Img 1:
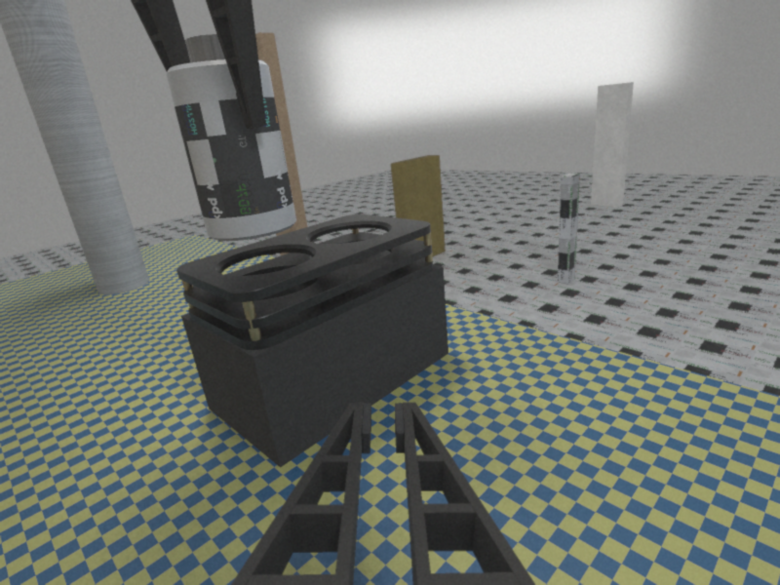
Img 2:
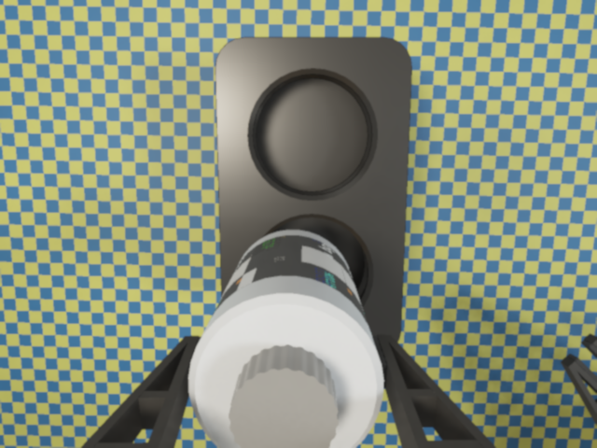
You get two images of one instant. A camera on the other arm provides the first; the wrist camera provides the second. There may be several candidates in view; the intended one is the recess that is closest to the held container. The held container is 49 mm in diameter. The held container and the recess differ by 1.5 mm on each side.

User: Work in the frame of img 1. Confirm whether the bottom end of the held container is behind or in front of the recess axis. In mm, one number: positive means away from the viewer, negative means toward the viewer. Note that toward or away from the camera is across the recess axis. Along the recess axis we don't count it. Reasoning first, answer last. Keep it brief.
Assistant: Img 1: leading end at [253, 229], recess at [266, 258]
Img 2: leading end at [293, 286], recess at [311, 275]
Let g be the gap along the axis, d the offset away from img 1's camera, and s the offset to the right in img 1
s ≈ -3.8 mm
In img 1 it looks 17.2 mm out along the axis: 0.96 g + 0.26 d = 17.2
In img 2 it looks -8.0 mm across the axis (right is positive): -0.85 d + 0.52 s = -8.0
Solving: g = 16.0 mm, d = 7.1 mm
Answer: 7.1
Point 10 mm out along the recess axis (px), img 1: [263, 241]
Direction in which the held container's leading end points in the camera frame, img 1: [0.10, 0.92, 0.37]
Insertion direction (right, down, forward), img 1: [0.10, 0.92, 0.37]
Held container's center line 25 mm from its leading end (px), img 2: [291, 307]
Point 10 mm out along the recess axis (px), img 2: [311, 281]
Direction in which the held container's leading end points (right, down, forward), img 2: [0.02, -0.17, 0.98]
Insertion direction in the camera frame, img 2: [0.02, -0.17, 0.98]
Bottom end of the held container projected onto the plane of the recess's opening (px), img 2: [293, 275]
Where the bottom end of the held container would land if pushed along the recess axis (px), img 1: [259, 256]

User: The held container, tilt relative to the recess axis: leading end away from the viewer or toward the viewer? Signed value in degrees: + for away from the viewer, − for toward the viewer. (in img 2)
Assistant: 0

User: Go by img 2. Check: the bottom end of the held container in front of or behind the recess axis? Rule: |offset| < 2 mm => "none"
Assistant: none
